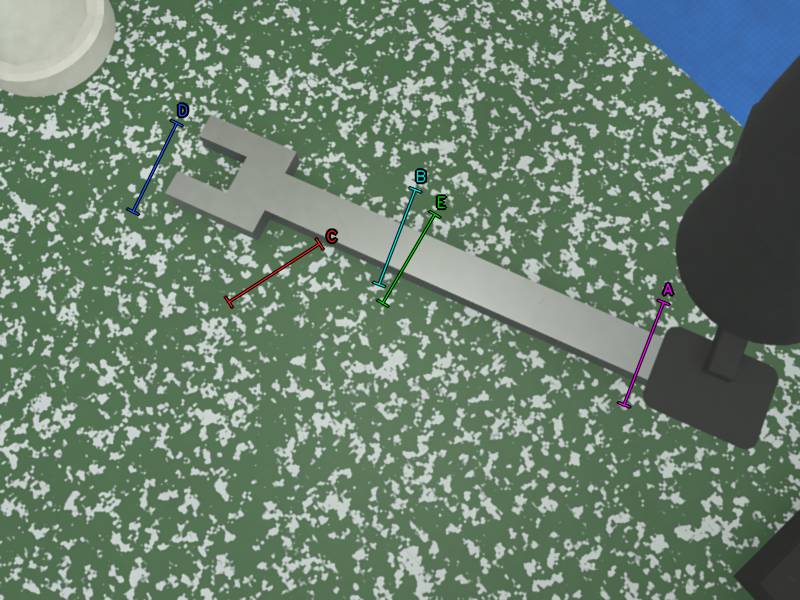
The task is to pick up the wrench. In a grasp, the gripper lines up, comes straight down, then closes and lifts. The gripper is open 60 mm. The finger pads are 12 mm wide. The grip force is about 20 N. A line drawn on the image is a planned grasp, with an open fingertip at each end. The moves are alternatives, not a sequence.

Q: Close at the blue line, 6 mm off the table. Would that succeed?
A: No

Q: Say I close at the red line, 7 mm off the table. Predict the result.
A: A finger hits the wrench on the way in.

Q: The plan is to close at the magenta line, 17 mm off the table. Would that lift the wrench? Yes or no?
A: No
